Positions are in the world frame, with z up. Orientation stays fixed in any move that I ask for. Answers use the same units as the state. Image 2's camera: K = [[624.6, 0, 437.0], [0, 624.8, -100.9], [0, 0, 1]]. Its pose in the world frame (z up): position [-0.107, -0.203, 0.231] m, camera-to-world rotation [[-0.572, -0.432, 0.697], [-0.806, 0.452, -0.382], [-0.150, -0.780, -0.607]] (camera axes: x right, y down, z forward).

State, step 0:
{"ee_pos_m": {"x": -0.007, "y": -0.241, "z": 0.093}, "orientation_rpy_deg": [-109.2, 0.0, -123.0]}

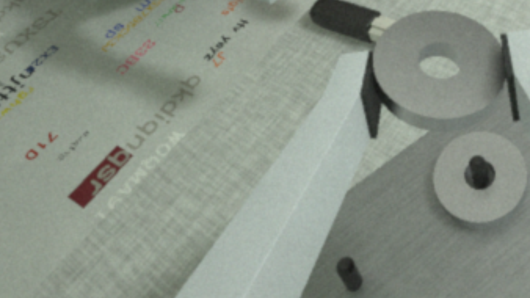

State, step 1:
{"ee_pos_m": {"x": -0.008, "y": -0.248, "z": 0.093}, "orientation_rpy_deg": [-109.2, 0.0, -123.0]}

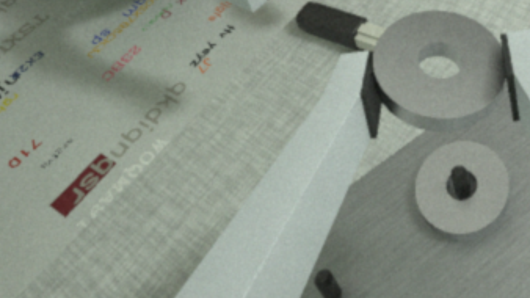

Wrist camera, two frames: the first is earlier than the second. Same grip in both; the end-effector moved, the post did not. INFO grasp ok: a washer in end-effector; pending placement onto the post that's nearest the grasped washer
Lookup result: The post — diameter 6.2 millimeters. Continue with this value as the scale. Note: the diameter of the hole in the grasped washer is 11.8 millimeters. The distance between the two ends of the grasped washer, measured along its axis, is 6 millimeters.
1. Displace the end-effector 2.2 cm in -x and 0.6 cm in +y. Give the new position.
{"x": -0.030, "y": -0.242, "z": 0.093}
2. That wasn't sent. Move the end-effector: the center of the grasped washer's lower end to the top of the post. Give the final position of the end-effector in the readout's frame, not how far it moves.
{"x": 0.007, "y": -0.253, "z": 0.016}
